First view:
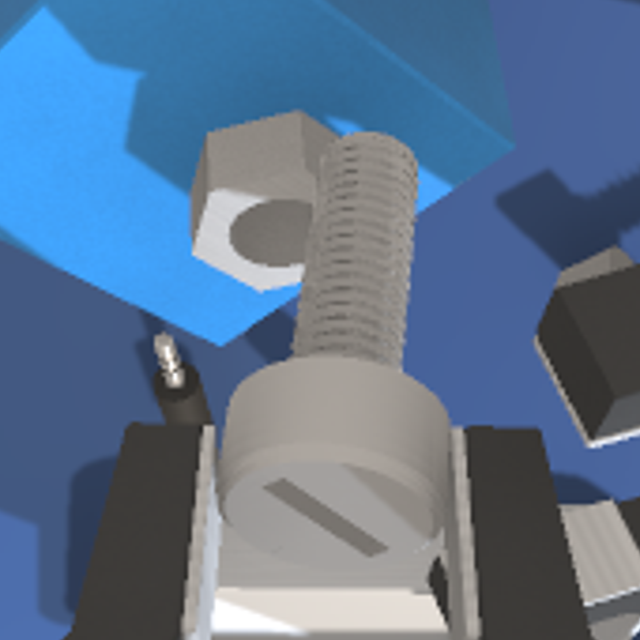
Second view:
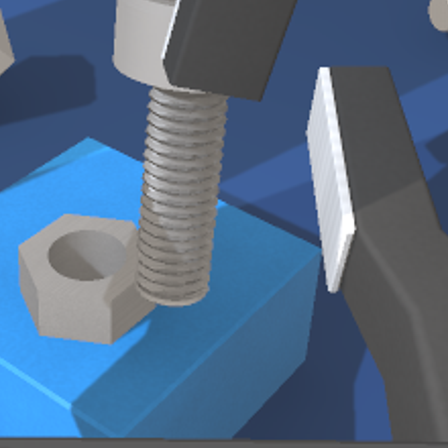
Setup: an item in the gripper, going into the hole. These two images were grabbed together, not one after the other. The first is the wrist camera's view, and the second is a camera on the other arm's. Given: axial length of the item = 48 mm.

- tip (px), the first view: (369, 167)
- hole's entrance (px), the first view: (281, 234)
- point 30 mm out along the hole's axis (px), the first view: (296, 439)
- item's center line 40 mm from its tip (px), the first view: (336, 448)
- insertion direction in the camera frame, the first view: [-0.08, -0.88, 0.48]
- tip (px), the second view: (170, 287)
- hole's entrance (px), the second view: (87, 254)
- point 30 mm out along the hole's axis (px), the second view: (86, 100)
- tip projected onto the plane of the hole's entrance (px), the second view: (170, 293)
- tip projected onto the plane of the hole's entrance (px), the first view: (368, 159)
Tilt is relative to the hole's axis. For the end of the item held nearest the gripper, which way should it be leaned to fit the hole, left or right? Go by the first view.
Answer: right
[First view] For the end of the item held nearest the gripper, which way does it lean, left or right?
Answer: left
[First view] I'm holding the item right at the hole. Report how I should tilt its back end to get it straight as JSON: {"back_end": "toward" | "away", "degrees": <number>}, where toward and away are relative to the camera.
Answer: {"back_end": "away", "degrees": 5}
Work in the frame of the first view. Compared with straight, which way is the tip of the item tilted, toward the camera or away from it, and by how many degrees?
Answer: Away from the camera, 5°
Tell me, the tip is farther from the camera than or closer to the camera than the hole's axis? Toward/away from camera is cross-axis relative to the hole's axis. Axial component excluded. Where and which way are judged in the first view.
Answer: closer
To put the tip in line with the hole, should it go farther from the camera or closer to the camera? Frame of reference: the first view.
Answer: farther
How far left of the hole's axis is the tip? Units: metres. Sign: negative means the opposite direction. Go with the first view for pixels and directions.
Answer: -0.0114
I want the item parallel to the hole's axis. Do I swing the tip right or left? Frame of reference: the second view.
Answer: right
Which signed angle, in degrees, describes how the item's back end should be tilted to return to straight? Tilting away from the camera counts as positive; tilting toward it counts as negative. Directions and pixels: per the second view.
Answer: -10°
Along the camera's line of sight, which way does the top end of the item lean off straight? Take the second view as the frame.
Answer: Away from the camera
